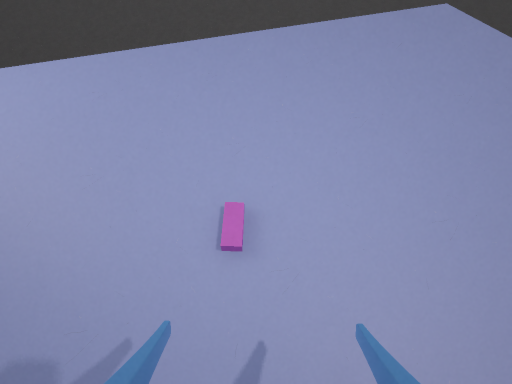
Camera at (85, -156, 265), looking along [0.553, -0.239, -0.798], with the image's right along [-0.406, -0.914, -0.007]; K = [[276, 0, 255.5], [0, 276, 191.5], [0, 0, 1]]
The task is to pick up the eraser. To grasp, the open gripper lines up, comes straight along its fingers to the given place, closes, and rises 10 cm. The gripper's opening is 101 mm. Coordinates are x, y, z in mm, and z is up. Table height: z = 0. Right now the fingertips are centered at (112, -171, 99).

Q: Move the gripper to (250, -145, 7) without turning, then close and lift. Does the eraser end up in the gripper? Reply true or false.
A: false
